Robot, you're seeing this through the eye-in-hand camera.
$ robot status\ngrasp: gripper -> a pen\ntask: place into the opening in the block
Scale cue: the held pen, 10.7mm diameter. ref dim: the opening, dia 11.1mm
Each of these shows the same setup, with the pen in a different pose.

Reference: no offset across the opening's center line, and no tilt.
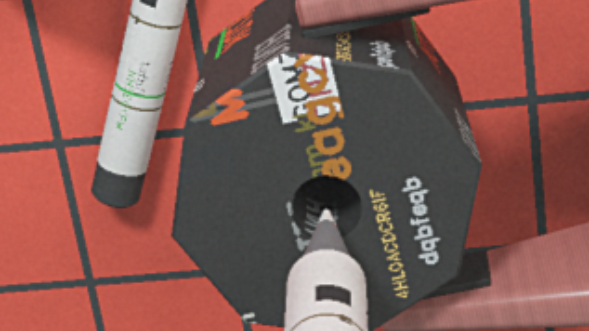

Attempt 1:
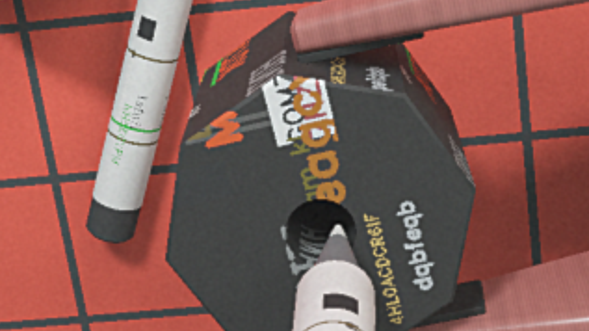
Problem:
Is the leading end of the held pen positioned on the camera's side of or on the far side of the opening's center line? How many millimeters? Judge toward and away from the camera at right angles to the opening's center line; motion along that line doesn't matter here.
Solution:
camera's side, 0.8 mm
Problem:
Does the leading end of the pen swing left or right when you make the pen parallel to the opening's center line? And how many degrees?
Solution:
left, 1°
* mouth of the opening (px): [320, 232]
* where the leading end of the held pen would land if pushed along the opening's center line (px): [338, 227]

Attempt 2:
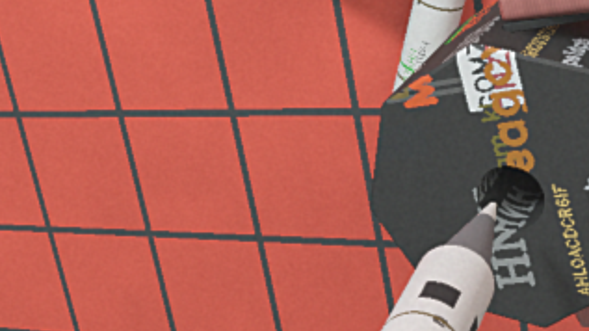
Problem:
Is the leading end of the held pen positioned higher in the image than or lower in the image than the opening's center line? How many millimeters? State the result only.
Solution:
higher, 3.8 mm
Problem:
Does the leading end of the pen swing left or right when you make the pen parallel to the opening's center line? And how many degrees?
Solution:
right, 3°
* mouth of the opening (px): [510, 197]
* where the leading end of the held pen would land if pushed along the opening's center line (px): [512, 176]

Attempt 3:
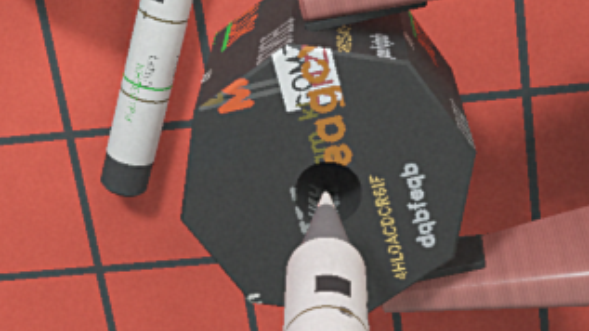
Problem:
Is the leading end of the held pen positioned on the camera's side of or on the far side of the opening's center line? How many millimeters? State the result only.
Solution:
camera's side, 4.6 mm
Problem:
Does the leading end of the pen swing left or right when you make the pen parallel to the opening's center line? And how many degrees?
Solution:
0°
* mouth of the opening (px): [328, 193]
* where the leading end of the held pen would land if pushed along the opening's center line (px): [326, 166]

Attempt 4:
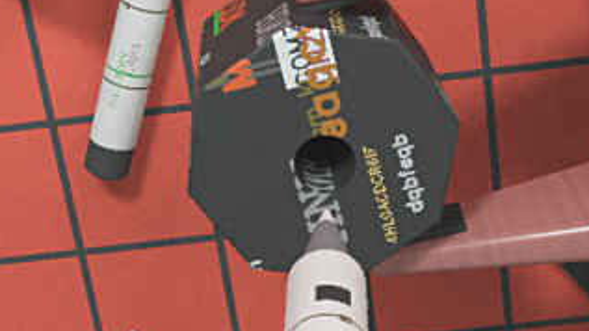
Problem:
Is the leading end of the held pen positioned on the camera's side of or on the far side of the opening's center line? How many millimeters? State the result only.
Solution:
camera's side, 3.9 mm
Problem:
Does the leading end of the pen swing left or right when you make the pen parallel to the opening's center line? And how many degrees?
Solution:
left, 4°
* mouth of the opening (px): [324, 164]
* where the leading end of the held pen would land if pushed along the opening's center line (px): [314, 145]

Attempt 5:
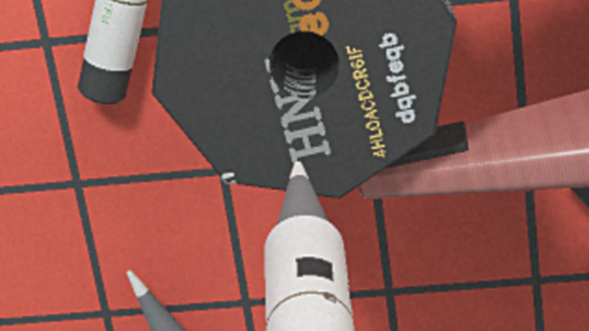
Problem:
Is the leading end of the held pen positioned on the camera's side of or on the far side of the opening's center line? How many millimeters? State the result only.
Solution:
far side, 11.5 mm
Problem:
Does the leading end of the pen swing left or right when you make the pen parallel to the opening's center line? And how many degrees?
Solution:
right, 3°
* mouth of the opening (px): [304, 64]
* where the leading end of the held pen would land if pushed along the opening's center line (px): [299, 133]

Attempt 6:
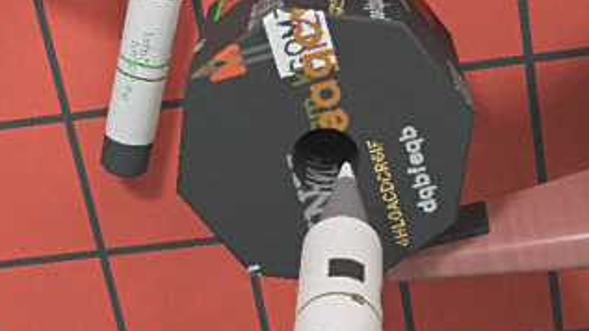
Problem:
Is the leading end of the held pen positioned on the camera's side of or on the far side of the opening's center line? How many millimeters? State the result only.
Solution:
camera's side, 3.1 mm
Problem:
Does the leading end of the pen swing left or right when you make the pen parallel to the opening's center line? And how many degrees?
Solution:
left, 2°
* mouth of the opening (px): [325, 159]
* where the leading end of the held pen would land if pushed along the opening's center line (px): [345, 141]

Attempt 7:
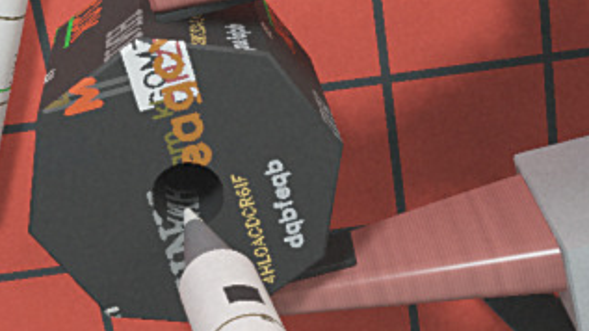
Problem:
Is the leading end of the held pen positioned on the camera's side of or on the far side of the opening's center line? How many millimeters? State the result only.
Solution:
far side, 1.7 mm
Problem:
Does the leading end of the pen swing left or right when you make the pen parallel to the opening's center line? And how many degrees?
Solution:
right, 8°
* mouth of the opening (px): [188, 195]
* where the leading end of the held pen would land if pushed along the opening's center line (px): [187, 206]
